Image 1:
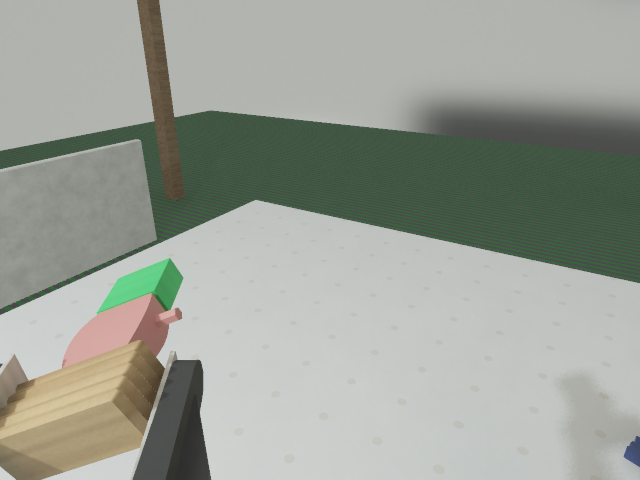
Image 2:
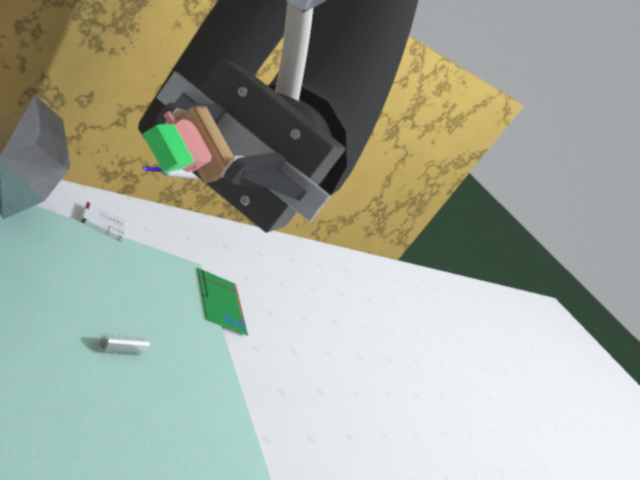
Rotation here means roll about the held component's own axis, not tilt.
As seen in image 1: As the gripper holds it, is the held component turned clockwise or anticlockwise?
Anticlockwise
